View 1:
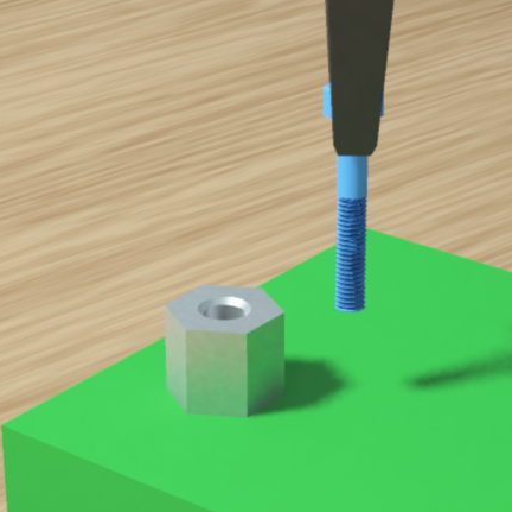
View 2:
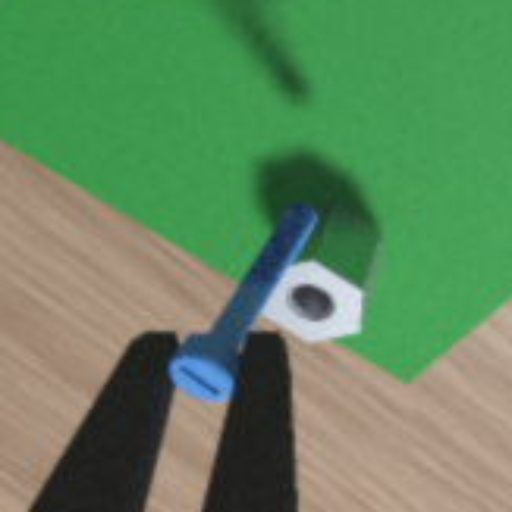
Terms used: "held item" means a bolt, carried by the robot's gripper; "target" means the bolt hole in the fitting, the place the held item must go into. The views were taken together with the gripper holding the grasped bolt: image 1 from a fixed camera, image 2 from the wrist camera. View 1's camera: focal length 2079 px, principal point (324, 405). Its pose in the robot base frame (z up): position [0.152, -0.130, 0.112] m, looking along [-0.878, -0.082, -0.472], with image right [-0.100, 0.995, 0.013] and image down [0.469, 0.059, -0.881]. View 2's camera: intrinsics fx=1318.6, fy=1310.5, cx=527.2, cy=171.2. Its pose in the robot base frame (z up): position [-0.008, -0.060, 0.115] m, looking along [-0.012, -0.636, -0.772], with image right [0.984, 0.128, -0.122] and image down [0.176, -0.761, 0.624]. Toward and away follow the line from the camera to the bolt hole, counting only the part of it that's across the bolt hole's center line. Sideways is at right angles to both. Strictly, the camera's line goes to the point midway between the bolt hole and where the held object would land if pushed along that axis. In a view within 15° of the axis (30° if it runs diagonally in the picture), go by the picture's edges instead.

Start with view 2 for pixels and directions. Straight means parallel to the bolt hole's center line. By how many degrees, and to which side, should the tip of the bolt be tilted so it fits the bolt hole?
7.7° to the left
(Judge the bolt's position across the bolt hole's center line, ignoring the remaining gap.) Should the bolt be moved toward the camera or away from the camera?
away from the camera
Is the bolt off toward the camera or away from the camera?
toward the camera
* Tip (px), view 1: (350, 308)
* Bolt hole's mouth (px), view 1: (224, 308)
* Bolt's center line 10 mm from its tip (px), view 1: (351, 207)
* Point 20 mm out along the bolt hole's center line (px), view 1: (222, 113)
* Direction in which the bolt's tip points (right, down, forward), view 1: [-0.01, 0.94, 0.34]
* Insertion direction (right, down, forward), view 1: [-0.01, 0.88, 0.47]
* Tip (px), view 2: (302, 213)
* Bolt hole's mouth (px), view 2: (310, 302)
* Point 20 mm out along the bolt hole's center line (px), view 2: (254, 460)
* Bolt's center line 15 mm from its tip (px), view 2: (234, 323)
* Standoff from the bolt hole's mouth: 0.3 mm
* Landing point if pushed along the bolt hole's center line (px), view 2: (303, 211)
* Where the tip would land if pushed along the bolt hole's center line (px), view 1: (350, 311)
